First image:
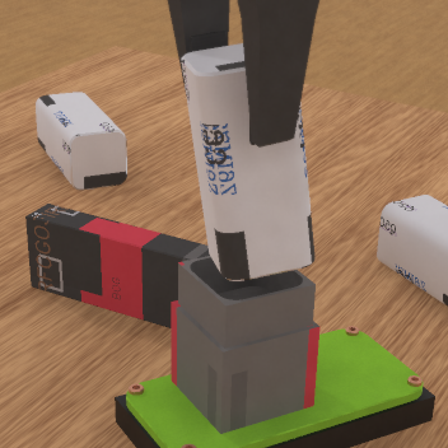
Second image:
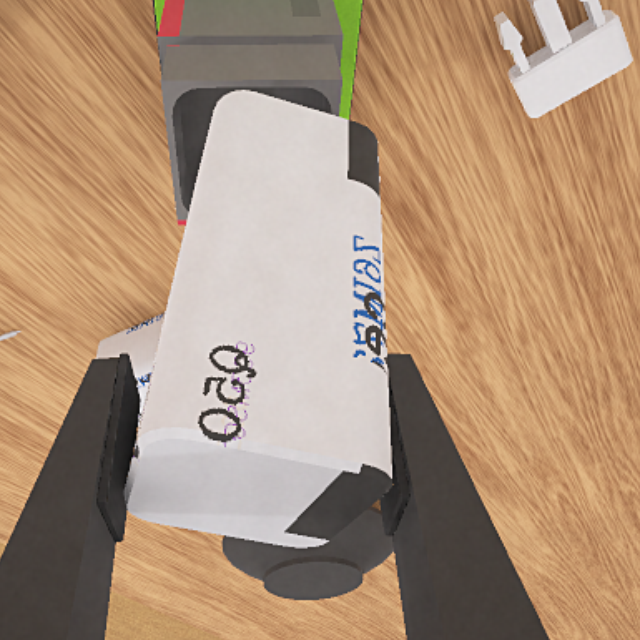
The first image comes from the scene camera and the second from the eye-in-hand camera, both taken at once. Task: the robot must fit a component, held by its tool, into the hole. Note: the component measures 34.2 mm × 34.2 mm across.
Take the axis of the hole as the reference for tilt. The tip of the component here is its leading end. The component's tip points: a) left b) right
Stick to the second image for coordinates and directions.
b

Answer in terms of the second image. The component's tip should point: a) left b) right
a

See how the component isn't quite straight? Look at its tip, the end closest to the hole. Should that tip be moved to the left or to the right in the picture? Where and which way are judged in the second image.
Left

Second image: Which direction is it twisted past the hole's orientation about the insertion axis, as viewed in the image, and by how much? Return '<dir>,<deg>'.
clockwise,15

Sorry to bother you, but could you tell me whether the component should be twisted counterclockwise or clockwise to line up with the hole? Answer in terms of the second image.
Counterclockwise

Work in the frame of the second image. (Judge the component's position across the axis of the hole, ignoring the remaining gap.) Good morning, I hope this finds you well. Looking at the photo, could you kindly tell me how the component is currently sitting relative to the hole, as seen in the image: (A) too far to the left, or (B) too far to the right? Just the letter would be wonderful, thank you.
B

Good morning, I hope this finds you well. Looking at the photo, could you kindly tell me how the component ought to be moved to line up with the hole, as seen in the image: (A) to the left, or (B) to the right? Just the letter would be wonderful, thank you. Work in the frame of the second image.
A

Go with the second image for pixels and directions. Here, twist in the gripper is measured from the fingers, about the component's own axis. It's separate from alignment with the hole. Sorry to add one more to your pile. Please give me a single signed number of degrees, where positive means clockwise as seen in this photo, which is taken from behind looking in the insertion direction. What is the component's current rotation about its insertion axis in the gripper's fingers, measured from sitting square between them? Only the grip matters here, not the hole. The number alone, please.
15

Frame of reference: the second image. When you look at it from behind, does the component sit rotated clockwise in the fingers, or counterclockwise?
clockwise

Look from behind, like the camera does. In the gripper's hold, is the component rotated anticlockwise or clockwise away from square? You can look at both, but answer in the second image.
It's rotated clockwise by 15 degrees.

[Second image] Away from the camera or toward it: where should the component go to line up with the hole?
Away from it

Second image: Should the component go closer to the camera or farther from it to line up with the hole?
Farther

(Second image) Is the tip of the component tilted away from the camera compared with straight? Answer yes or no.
no
